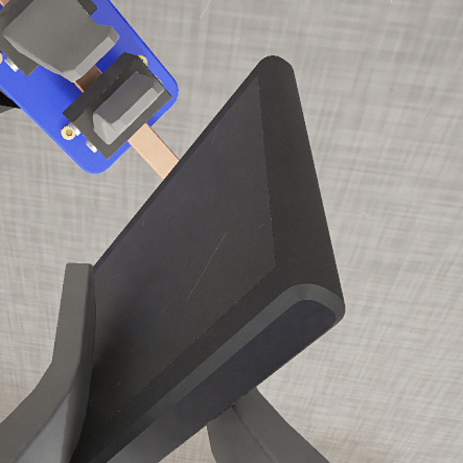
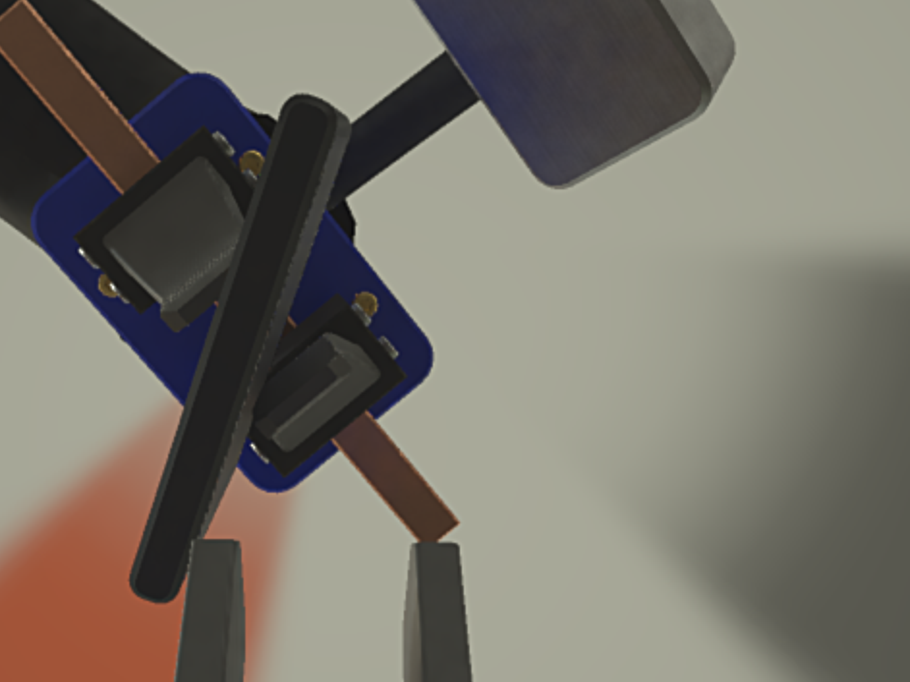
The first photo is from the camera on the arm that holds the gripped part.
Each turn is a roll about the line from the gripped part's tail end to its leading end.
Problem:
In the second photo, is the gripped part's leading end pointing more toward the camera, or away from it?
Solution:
Toward
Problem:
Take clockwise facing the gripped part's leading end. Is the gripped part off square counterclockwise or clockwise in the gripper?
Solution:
Counterclockwise
